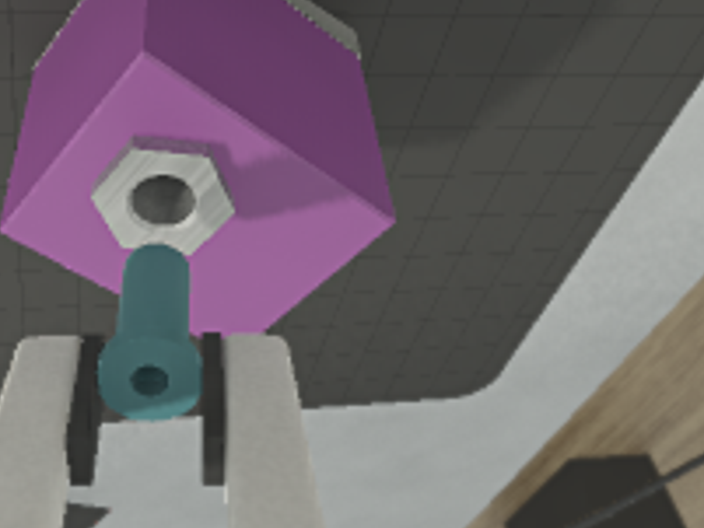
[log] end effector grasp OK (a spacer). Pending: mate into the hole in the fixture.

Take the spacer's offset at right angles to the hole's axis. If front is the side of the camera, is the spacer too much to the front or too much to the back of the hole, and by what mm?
Too much to the back, 1.3 mm.
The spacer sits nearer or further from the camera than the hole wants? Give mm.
Further, 1.3 mm.
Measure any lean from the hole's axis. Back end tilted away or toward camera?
toward
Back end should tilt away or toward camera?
away
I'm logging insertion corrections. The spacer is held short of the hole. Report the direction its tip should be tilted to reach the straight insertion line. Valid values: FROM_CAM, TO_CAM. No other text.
TO_CAM
